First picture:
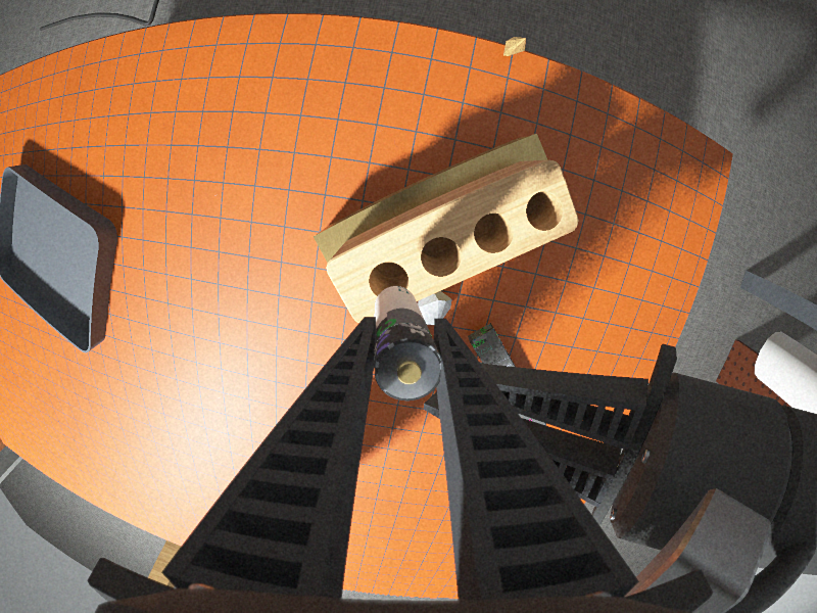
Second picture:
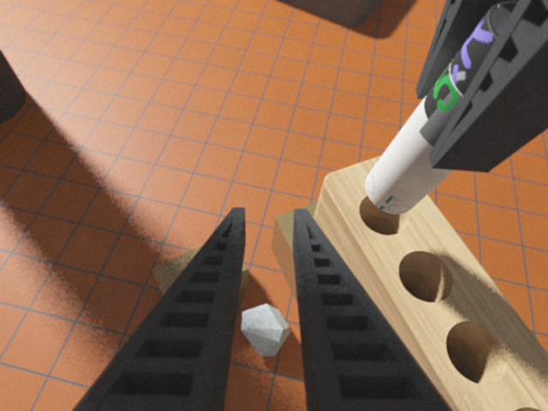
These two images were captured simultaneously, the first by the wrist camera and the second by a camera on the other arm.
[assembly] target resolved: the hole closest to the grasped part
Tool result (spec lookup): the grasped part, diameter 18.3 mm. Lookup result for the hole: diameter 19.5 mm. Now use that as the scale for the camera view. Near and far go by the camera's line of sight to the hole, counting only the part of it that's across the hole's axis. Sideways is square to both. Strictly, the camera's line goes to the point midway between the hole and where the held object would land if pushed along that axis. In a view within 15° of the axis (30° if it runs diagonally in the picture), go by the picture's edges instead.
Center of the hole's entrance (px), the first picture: (388, 281)
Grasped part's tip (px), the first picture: (395, 306)
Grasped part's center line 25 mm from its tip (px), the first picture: (399, 324)
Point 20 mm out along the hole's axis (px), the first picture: (386, 295)
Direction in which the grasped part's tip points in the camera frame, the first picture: [-0.09, -0.26, 0.96]
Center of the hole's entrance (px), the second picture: (383, 213)
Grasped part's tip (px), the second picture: (390, 190)
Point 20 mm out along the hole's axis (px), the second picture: (400, 184)
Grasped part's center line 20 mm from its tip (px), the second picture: (419, 158)
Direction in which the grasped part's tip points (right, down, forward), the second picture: [-0.15, 0.45, 0.88]
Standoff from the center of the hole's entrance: 22.0 mm
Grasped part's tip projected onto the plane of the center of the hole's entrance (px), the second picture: (373, 221)
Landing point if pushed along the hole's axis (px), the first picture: (397, 290)
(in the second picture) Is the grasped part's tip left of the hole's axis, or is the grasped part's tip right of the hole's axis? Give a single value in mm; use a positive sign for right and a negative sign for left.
-1.9
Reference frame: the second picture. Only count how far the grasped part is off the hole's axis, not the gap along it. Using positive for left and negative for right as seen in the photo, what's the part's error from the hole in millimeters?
+1.9 mm
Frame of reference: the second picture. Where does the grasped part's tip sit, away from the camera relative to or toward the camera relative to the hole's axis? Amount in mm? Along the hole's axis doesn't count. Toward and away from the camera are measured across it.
Toward, 5.9 mm
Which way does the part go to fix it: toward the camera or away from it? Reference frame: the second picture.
Away from the camera, 5.9 mm.
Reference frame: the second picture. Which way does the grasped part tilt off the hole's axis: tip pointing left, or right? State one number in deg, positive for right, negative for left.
-8
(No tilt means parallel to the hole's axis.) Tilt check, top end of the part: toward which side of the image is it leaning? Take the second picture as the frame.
Right
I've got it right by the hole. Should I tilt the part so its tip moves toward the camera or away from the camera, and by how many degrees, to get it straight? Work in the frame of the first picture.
Tip toward the camera, 7°
